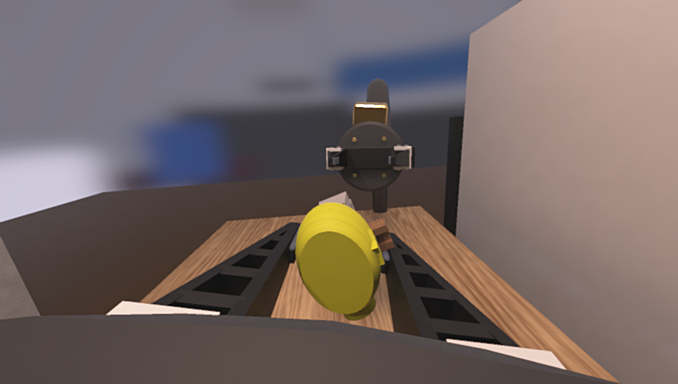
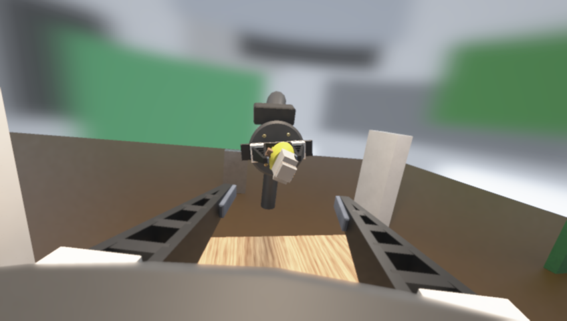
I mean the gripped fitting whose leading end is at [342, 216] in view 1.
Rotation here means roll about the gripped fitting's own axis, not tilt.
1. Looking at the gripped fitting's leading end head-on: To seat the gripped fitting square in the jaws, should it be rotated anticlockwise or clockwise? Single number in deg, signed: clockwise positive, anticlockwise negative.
-28

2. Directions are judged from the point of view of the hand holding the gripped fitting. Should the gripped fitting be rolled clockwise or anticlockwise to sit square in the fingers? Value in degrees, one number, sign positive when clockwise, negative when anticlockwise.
28

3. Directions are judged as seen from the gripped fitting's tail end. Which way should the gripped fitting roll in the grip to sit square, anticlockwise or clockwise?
Clockwise
